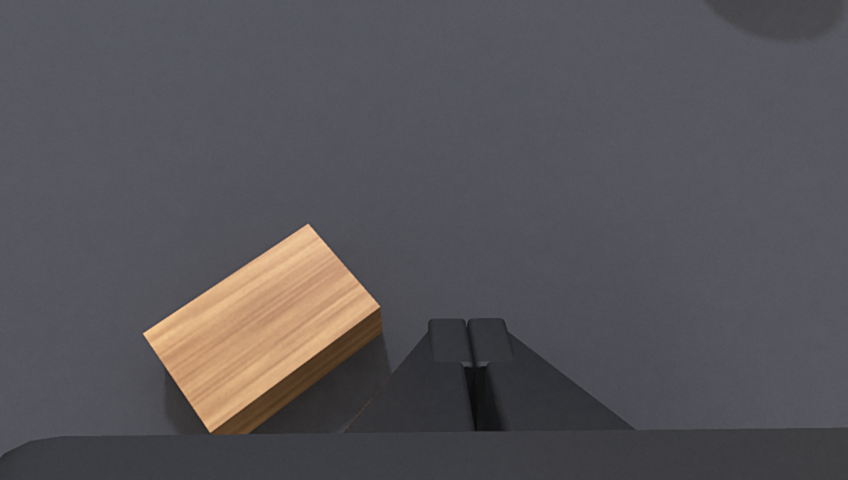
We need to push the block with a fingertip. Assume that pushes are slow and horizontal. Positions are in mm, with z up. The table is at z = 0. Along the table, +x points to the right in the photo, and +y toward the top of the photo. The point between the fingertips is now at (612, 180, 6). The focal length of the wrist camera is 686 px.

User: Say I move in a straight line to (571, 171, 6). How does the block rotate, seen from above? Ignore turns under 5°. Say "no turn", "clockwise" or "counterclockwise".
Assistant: clockwise

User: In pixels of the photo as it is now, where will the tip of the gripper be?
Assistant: (236, 407)

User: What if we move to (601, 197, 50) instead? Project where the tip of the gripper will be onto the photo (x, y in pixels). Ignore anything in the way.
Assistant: (407, 130)
